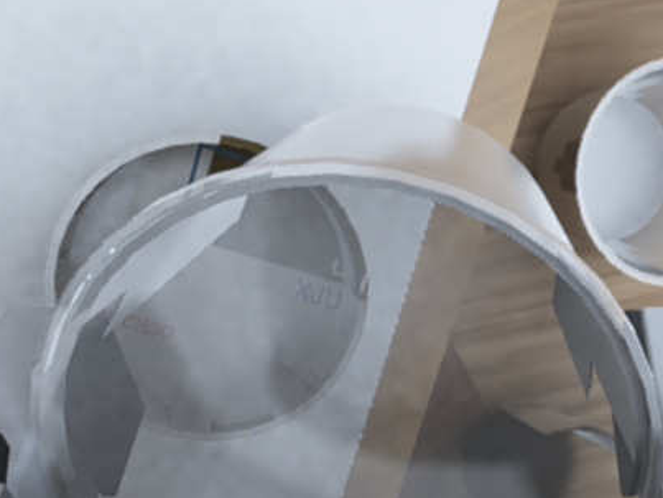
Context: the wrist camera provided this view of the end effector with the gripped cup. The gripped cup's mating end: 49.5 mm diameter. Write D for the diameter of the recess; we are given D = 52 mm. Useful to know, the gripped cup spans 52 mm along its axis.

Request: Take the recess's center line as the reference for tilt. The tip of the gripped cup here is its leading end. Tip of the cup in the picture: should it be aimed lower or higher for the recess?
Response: lower
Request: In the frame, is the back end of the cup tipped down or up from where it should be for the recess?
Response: down
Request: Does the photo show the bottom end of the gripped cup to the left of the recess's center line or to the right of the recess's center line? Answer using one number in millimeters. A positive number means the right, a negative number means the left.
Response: 25.9
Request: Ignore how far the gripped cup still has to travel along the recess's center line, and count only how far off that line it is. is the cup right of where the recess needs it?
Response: yes
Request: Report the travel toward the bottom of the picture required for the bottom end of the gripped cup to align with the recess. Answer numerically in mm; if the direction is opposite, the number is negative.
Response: 7.3
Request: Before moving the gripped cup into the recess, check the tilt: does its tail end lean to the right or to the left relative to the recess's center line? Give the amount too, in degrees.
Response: 16.5° left
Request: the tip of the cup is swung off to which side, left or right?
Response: right
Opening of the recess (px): (214, 293)
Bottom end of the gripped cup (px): (396, 272)
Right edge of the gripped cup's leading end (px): (560, 284)
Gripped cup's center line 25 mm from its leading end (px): (378, 349)
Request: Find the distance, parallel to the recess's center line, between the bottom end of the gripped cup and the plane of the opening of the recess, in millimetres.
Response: Unclear from nearly end-on: about 21 to 40 mm. A look from the side would help.
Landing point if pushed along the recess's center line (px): (358, 247)
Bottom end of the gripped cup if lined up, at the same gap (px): (219, 330)
